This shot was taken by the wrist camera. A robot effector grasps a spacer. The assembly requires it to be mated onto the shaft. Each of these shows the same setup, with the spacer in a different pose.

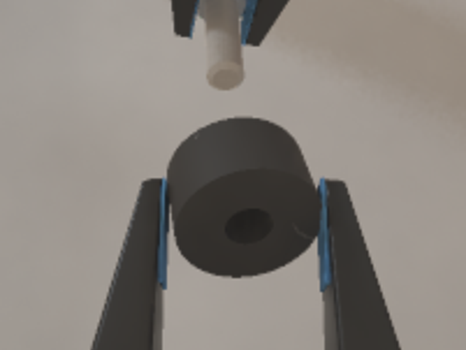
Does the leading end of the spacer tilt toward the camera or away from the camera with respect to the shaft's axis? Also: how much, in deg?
Away, 5 degrees
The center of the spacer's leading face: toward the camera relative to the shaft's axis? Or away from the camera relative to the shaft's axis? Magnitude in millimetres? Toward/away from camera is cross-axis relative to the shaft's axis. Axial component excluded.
Away, 3.5 mm
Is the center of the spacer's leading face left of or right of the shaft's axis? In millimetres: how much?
Right, 0.5 mm
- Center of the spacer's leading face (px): (234, 172)
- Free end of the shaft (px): (225, 79)
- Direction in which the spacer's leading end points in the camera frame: [-0.11, -0.60, 0.79]

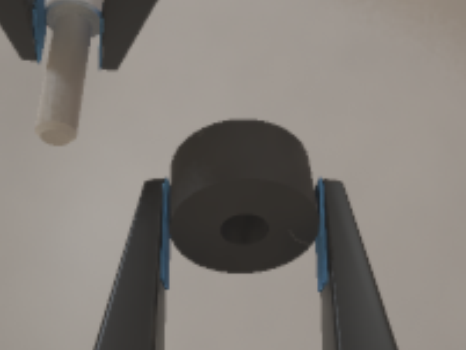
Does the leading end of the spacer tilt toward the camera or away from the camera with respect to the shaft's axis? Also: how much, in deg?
Away, 14 degrees
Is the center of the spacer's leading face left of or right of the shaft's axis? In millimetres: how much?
Right, 31.2 mm
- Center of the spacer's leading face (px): (239, 168)
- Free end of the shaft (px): (55, 138)
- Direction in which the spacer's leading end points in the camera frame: [0.00, -0.69, 0.72]

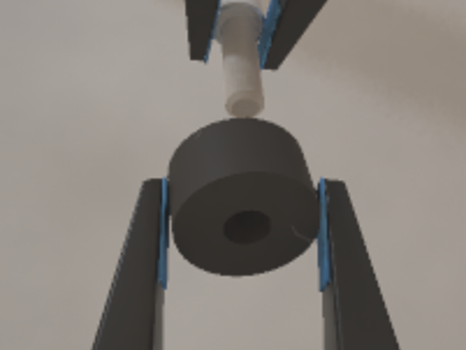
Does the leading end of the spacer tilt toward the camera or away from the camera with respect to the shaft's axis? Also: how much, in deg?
Away, 3 degrees
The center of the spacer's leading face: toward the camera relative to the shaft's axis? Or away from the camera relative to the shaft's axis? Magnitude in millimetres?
Away, 2.2 mm
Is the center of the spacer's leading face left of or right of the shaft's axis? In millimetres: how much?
Left, 2.5 mm
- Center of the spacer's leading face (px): (235, 171)
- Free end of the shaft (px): (245, 108)
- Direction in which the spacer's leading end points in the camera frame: [-0.08, -0.63, 0.77]

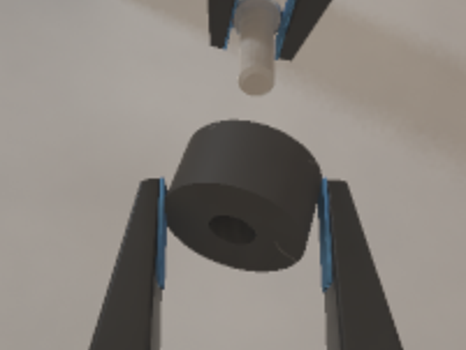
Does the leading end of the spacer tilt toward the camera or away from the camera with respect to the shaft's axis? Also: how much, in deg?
Toward, 11 degrees
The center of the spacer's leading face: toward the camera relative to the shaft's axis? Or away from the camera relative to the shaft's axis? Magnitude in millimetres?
Away, 1.6 mm
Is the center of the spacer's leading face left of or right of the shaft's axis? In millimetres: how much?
Left, 0.5 mm
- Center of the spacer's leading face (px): (253, 166)
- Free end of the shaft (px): (256, 84)
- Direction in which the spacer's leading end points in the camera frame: [0.31, -0.73, 0.61]

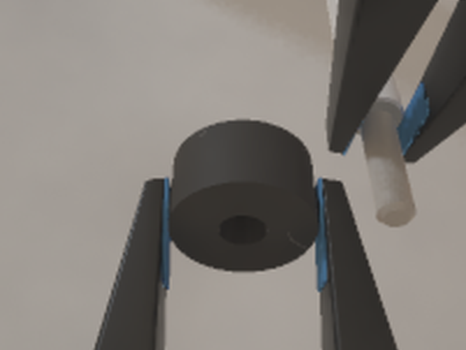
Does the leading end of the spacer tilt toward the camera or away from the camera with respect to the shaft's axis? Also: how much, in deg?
0 degrees
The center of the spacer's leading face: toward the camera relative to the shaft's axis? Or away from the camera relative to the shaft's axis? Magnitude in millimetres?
Toward, 19.3 mm
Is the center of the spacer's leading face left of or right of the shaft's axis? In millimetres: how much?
Left, 25.2 mm
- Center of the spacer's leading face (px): (242, 167)
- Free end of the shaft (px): (397, 218)
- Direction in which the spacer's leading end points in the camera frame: [0.05, -0.71, 0.70]

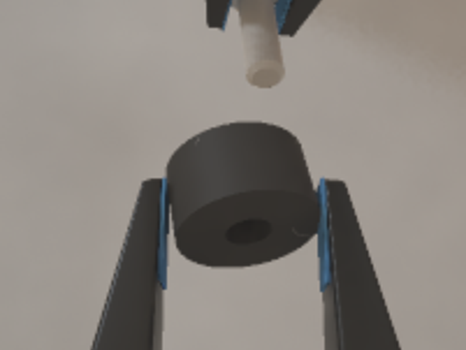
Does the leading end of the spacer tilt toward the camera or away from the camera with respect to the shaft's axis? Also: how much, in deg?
Toward, 5 degrees
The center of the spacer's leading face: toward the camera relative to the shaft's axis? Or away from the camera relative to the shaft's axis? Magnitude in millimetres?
Away, 1.9 mm
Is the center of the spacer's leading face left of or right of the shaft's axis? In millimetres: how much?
Left, 7.2 mm
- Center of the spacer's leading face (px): (234, 165)
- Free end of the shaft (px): (266, 78)
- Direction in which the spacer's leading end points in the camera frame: [-0.13, -0.78, 0.62]

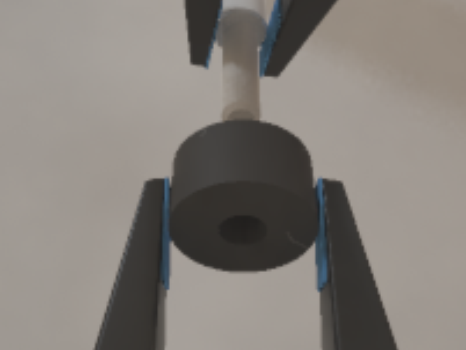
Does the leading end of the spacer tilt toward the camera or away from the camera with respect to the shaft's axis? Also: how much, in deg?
0 degrees
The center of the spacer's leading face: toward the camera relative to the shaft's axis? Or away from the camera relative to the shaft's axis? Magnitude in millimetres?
0.0 mm
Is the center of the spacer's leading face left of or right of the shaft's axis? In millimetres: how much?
0.0 mm
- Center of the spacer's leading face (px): (241, 167)
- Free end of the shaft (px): (241, 119)
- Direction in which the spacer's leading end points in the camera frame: [0.05, -0.71, 0.70]

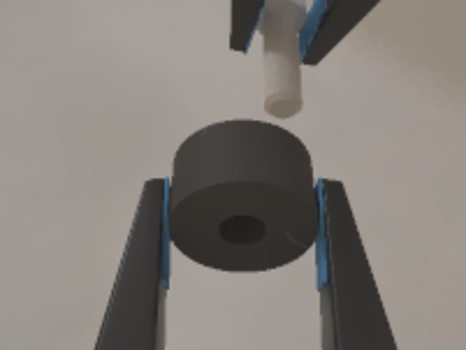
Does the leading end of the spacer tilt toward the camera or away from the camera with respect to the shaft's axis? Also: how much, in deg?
Away, 3 degrees
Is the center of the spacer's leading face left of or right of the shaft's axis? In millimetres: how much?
Left, 7.3 mm
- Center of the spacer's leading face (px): (241, 167)
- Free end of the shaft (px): (283, 109)
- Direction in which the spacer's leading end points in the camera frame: [0.05, -0.71, 0.70]
